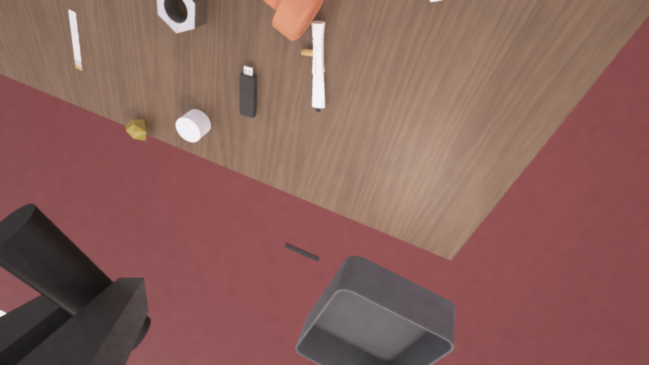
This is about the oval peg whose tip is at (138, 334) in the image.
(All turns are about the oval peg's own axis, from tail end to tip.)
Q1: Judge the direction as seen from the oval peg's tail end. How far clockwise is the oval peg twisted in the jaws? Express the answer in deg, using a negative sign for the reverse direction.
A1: 18
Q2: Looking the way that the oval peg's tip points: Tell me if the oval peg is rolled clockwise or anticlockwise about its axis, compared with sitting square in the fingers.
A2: Clockwise
